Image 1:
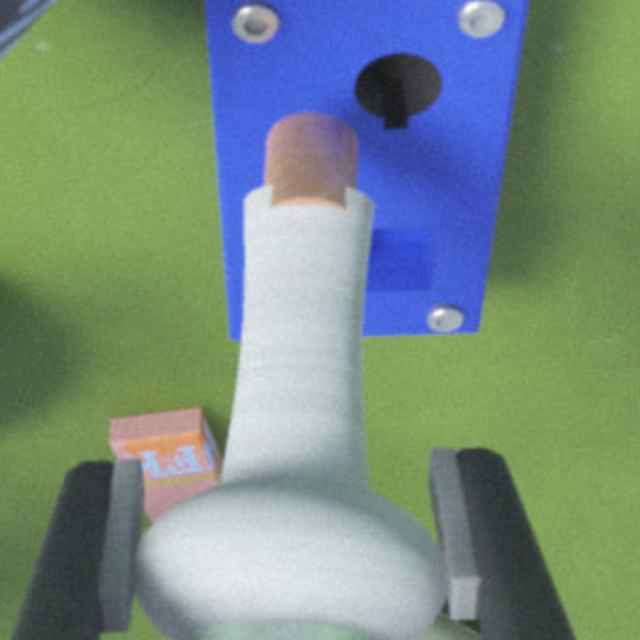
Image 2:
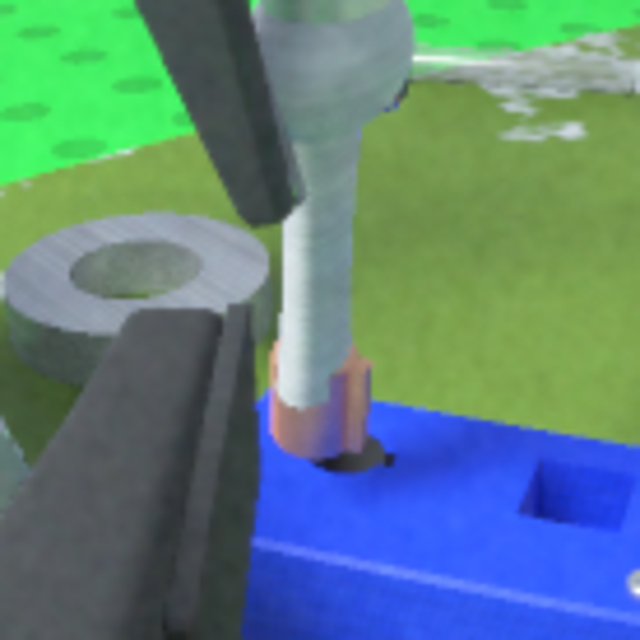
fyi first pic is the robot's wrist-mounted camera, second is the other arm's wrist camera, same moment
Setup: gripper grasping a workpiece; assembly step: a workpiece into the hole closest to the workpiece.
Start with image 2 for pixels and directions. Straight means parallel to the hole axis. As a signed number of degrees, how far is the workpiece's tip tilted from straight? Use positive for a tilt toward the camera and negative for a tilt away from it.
-5.8°
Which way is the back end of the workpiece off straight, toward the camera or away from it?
Toward the camera, by 5.8°.
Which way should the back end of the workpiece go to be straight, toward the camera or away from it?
Away from the camera, by 5.8°.
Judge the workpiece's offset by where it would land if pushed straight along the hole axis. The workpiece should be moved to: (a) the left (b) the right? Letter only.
b
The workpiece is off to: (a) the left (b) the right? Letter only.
a
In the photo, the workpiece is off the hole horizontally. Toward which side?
The left side
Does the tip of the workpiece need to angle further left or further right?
Further right
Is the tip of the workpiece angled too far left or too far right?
Too far left
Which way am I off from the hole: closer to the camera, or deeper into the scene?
Closer to the camera.
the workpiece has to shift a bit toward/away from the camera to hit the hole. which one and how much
away, 9.5 mm
